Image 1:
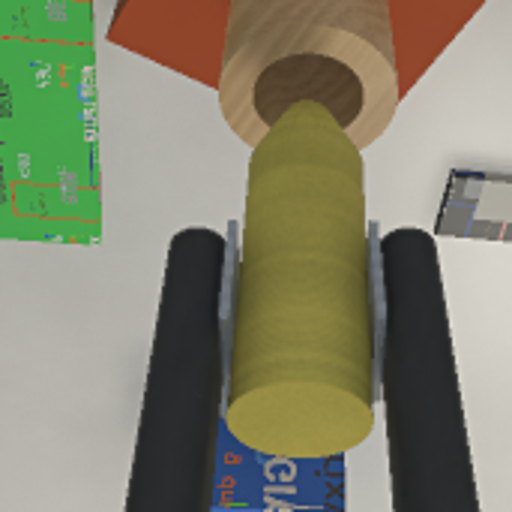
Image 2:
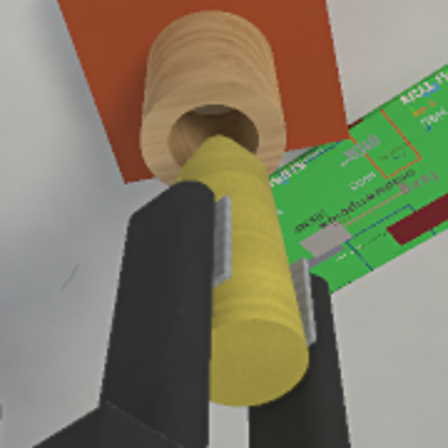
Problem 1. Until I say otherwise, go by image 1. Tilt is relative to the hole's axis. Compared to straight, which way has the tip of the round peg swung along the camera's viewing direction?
Toward the camera
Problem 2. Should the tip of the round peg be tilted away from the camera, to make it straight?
Yes
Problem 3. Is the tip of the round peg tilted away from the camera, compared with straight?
No
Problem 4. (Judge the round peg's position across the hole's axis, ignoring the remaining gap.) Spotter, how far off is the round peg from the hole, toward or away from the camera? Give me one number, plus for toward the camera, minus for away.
-1.0 mm
